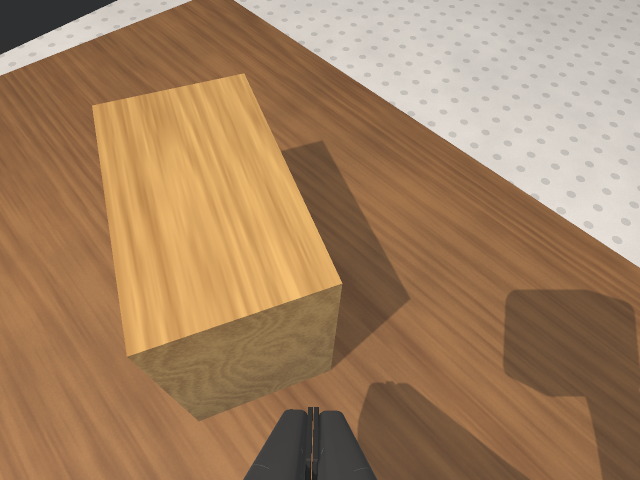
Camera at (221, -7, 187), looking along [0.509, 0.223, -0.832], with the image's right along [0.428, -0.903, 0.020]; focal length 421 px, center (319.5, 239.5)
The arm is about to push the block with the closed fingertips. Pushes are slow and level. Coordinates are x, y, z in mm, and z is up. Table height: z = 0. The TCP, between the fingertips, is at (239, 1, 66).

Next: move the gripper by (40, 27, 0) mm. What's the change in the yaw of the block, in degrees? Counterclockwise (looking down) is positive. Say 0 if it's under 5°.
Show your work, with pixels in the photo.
The push goes from (312, 433) to (293, 274).
In the photo, it goes mostly up.
The center of mass is at (221, 249). Projected to the push's height, it's at (208, 211).
The push's line passes right of the center of mass.
Pushing up, right of the center of mass, turns it counterclockwise.
Answer: 9

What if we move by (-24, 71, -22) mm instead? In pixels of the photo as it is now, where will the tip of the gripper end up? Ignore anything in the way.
(75, 414)

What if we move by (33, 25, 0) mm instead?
(286, 295)

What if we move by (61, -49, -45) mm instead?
(487, 361)

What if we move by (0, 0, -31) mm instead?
(312, 450)

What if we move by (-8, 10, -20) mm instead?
(271, 457)
